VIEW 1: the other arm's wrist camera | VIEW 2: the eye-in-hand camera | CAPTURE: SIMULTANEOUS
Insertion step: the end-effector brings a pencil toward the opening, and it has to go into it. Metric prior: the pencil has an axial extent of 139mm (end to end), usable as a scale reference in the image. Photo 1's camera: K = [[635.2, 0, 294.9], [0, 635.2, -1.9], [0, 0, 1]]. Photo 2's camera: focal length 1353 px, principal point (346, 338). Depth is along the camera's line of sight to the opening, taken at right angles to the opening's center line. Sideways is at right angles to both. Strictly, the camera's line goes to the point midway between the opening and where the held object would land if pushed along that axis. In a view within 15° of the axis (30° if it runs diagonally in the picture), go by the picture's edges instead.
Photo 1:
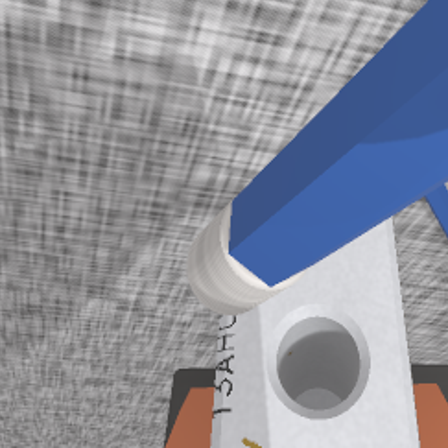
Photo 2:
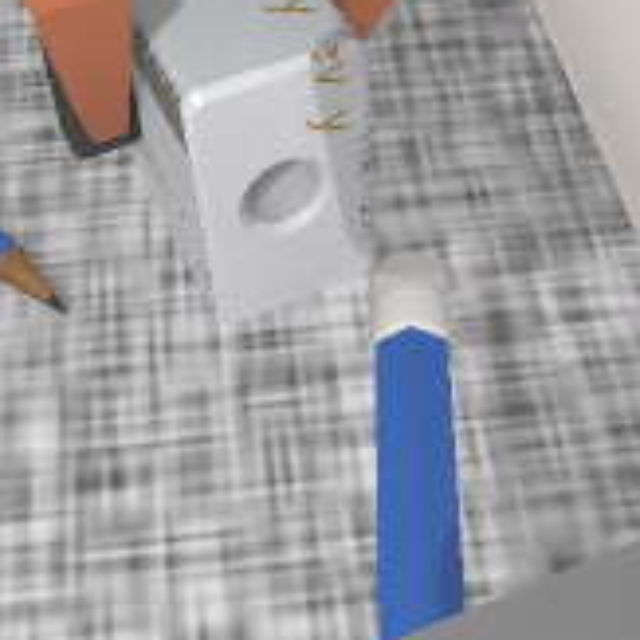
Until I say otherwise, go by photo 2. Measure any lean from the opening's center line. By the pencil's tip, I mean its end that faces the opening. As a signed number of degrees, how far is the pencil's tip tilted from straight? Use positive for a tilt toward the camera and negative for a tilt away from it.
-15°
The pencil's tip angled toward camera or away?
away
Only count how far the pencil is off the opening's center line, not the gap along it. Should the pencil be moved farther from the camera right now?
No
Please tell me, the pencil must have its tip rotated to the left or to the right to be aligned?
To the left.
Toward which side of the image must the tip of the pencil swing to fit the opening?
Left
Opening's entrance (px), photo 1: (318, 358)
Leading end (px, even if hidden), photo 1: (227, 268)
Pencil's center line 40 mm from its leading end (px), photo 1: (412, 121)
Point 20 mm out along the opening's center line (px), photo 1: (317, 302)
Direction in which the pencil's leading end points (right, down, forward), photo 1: [-0.40, 0.56, 0.72]
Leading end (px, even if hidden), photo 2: (409, 277)
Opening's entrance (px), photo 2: (286, 198)
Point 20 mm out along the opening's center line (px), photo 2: (351, 302)
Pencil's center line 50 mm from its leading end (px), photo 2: (421, 609)
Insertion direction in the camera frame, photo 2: [-0.42, -0.70, 0.58]
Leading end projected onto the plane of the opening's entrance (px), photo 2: (358, 202)
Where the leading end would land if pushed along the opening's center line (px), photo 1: (239, 313)
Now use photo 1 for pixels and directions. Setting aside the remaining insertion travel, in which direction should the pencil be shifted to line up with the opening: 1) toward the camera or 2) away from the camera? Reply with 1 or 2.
1
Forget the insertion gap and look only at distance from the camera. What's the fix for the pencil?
Move it toward the camera.
